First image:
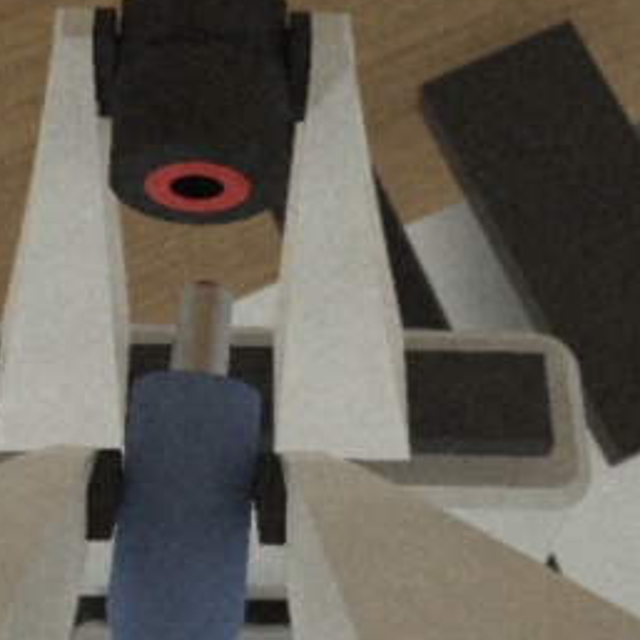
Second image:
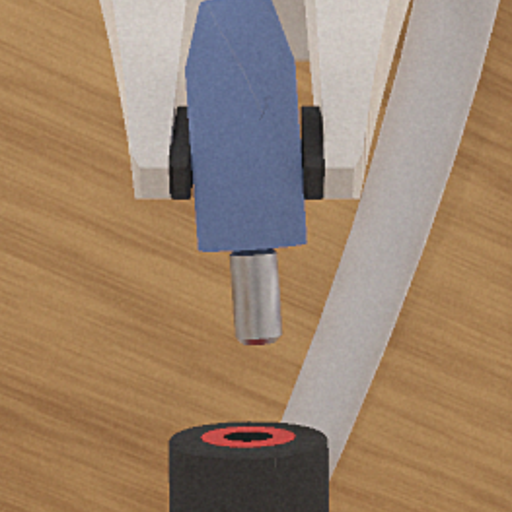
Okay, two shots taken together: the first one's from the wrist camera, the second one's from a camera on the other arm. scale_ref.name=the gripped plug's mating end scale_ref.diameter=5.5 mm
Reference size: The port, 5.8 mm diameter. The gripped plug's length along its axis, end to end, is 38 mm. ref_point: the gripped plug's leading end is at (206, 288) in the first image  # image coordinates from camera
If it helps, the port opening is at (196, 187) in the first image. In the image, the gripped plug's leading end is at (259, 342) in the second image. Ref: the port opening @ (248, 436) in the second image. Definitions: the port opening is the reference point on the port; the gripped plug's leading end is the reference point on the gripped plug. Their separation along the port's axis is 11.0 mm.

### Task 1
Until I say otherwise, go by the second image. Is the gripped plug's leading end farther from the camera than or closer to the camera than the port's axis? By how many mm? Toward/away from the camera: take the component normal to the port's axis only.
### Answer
0.7 mm closer
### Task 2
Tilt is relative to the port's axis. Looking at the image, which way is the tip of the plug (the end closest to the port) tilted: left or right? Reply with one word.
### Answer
right
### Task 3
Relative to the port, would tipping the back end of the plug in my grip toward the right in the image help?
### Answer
Yes
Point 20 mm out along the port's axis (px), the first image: (189, 371)
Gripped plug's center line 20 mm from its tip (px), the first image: (187, 485)
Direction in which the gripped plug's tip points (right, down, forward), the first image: [0.09, -0.86, 0.50]
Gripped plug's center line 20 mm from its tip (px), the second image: (247, 167)
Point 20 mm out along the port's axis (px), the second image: (246, 263)
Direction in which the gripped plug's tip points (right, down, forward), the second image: [0.07, 0.99, 0.07]
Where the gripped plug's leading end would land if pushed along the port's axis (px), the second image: (260, 437)
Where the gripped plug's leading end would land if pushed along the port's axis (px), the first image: (210, 190)
